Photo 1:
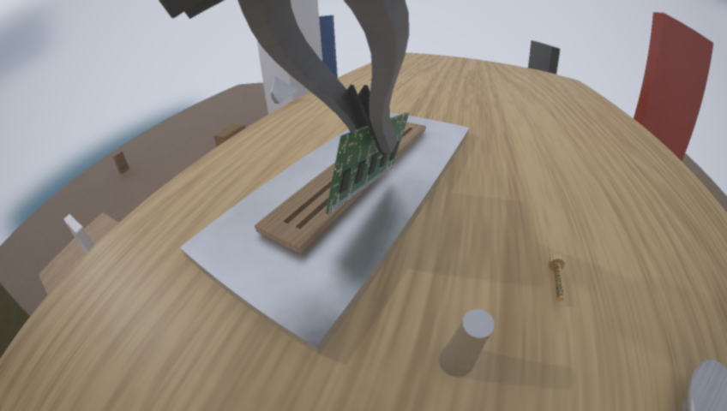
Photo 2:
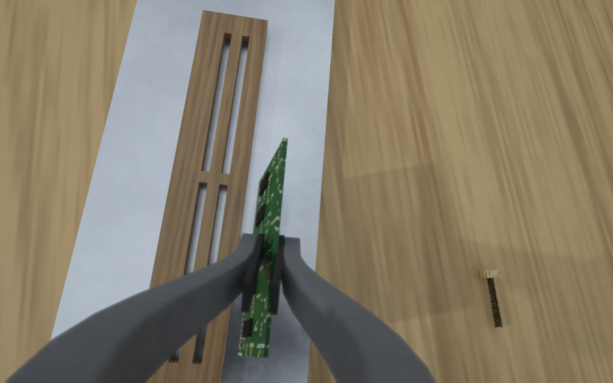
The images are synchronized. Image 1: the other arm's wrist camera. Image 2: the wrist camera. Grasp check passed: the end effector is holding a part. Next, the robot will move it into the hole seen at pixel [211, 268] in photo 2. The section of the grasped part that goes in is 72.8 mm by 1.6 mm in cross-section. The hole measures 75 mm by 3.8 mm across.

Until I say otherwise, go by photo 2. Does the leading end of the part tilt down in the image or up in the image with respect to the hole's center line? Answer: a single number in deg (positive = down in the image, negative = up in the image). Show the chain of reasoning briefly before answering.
Leading end at (251, 260)
30 mm back along its center line: (268, 242)
If it were straight, that would be at (249, 253)
The difference has a component of 11.8 px up in the image
At about 2.93 px/mm, that's 11.8 / 2.93 = 4.0 mm
Its tail end leans asin(4.0 / 30) = 8° that way, so its leading end points down in the image
Final answer: 8
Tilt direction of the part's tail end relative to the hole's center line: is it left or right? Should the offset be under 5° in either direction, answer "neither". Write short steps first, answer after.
Leading end at (251, 260)
30 mm back along its center line: (268, 242)
If it were straight, that would be at (249, 253)
The difference has a component of 19.1 px right
At about 2.94 px/mm, that's 19.1 / 2.94 = 6.5 mm
Its tail end leans asin(6.5 / 30) = 13° that way, so its leading end points left
Final answer: right
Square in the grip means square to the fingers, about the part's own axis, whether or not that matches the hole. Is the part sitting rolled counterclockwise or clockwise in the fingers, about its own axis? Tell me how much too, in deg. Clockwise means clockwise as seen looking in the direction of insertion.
1° counterclockwise
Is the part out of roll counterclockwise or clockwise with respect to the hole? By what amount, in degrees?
1° clockwise
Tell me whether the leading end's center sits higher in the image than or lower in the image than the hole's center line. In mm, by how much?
2.9 mm higher
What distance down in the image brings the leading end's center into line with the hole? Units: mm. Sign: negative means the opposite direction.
2.9
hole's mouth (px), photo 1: (337, 191)
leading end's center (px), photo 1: (364, 187)
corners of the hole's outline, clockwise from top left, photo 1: (294, 226), (365, 164), (370, 165), (300, 229)
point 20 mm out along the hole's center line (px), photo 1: (334, 162)
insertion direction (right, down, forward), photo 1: [0.04, 0.80, 0.60]
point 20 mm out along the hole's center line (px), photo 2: (204, 264)
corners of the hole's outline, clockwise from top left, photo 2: (219, 184), (227, 185), (201, 364), (191, 363)
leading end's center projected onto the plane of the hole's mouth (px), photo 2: (251, 261)
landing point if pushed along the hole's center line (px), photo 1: (365, 195)
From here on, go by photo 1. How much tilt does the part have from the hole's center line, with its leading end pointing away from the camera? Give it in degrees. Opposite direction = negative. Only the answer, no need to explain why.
0
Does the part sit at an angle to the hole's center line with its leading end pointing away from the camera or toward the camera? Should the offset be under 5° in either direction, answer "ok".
ok
